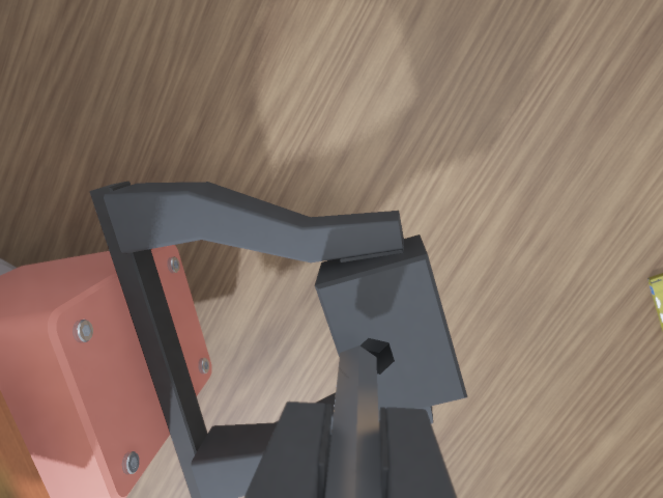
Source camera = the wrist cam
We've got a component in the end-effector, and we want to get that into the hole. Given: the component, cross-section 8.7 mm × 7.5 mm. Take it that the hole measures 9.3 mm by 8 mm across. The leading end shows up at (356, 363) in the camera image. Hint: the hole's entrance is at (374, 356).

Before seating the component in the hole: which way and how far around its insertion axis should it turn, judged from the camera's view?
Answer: counterclockwise 23°

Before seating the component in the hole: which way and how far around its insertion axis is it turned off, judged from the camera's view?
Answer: clockwise 23°

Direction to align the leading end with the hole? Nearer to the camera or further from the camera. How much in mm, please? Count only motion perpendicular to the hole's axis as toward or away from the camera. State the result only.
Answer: 1.9 mm further
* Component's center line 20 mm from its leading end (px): (354, 421)
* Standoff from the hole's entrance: 6.7 mm
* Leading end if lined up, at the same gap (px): (374, 371)
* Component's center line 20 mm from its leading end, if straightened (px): (354, 420)
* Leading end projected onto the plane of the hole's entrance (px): (357, 348)
